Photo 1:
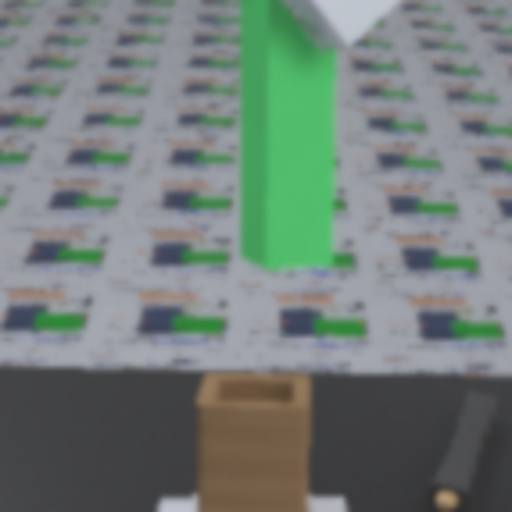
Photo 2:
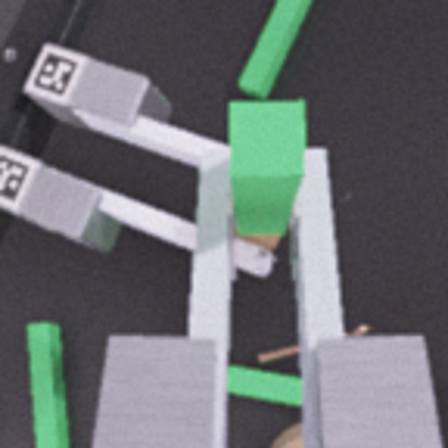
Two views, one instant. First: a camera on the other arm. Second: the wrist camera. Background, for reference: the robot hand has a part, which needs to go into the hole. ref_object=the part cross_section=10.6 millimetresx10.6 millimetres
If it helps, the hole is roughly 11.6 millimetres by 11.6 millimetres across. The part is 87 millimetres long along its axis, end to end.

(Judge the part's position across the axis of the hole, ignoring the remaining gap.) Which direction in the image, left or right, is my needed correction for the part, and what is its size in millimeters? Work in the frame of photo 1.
Left, 4.2 mm
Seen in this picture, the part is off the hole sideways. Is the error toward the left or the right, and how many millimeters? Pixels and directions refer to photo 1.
Toward the right, 4.2 mm
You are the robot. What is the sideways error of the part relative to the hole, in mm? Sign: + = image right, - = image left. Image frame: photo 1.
+4.2 mm
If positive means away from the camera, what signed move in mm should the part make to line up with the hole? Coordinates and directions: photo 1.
-1.8 mm
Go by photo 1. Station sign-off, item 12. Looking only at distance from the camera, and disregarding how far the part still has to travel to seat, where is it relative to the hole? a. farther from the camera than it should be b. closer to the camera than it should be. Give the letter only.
a
